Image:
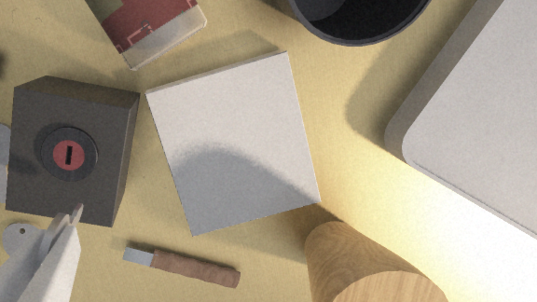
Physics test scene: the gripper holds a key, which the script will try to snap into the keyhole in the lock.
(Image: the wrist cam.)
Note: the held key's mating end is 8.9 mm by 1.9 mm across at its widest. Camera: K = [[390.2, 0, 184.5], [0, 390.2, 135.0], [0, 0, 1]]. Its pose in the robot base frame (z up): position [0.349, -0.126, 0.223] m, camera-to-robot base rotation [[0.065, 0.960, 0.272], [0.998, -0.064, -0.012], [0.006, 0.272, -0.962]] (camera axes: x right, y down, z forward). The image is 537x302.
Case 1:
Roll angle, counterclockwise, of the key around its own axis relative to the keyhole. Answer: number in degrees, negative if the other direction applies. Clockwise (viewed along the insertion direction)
-3
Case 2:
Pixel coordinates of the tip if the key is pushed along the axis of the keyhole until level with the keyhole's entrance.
(87, 196)
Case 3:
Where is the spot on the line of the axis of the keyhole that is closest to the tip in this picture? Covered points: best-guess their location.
(60, 164)
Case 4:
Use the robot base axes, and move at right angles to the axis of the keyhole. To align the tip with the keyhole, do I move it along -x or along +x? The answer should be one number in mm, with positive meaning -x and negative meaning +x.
22
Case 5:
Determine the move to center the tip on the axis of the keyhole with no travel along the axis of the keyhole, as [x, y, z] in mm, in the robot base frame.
[-21.7, -5.9, 0.0]
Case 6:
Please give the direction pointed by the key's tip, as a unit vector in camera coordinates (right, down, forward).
[0.01, -0.23, 0.97]
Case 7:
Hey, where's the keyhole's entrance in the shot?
(68, 155)
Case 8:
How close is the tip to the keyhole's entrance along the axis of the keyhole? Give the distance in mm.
12 mm
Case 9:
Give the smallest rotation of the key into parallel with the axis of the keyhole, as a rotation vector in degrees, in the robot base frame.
[-1, 3, 0]
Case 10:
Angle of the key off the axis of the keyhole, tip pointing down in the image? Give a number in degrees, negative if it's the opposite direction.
2
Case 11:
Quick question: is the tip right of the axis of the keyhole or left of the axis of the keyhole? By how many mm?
right, 7 mm
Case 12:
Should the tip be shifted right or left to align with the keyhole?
left
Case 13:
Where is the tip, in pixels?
(80, 208)
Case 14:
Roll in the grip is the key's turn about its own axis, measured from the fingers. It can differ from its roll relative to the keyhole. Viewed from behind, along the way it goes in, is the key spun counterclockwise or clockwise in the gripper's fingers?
clockwise
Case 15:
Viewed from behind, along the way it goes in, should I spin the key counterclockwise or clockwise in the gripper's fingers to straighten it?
counterclockwise
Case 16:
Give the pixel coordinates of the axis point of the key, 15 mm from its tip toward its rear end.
(71, 222)
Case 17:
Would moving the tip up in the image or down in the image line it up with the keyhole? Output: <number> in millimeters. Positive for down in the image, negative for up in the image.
-21
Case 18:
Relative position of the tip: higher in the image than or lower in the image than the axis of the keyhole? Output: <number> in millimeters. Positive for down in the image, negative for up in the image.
21
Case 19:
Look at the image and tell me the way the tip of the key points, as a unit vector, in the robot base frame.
[0.04, 0.02, -1.00]
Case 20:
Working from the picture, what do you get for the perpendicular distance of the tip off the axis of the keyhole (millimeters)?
23 mm
